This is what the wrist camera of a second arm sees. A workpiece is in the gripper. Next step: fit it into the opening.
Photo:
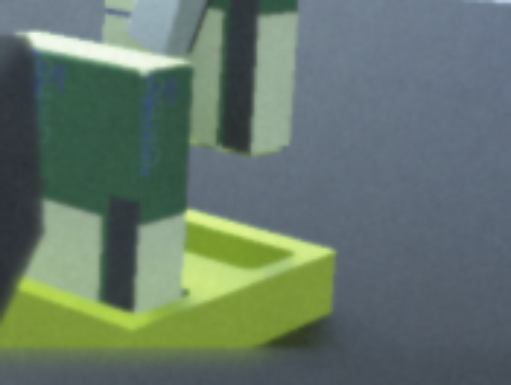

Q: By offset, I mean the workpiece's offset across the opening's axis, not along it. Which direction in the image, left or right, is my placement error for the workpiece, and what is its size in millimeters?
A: Left, 1.4 mm
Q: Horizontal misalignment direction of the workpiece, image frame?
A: left
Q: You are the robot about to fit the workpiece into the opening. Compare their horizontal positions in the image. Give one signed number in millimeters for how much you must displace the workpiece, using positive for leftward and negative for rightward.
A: -1.4 mm
